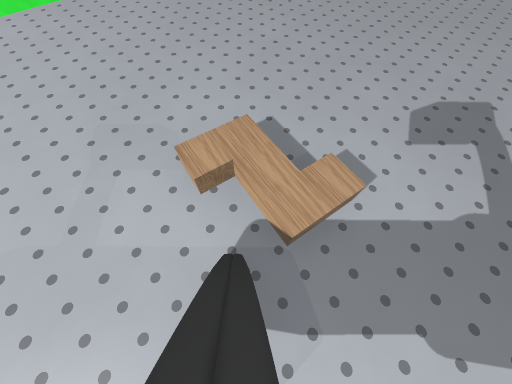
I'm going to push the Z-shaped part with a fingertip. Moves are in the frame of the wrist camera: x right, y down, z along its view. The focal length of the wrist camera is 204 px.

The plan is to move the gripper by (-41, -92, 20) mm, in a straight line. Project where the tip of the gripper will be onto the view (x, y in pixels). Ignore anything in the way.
(172, 104)

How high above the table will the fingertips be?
30 mm

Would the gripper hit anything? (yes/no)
yes
